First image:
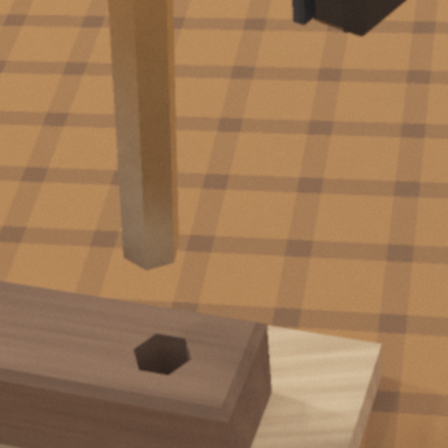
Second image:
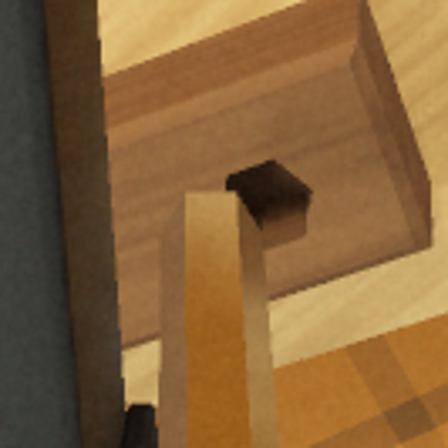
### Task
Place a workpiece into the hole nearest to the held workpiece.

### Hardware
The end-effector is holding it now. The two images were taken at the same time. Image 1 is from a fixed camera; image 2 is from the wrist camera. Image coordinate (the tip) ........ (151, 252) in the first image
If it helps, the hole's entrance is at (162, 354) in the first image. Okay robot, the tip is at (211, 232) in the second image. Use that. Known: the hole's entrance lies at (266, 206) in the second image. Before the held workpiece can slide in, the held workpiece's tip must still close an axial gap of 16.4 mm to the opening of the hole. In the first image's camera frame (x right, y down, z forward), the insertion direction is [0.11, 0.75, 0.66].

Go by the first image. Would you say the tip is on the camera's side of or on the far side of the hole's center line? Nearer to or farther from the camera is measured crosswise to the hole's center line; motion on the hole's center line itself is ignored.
Far side

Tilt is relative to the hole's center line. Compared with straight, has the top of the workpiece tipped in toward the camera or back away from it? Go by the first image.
It has tipped 3.3 degrees in toward the camera.

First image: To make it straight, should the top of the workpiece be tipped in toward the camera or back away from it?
It should be tipped 3.3 degrees back away from the camera.

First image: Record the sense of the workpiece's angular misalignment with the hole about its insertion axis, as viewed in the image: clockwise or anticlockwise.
clockwise

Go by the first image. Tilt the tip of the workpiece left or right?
Right
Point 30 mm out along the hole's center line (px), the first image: (143, 212)
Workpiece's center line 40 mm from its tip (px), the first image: (142, 48)
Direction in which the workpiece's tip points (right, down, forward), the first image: [0.04, 0.71, 0.70]
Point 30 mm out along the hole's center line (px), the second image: (250, 351)
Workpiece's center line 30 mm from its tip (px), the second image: (217, 393)
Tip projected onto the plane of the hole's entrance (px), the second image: (223, 159)
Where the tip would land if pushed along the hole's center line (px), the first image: (161, 326)

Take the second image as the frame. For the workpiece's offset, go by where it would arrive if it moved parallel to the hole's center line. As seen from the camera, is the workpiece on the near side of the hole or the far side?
near

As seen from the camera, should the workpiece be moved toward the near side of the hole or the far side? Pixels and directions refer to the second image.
far
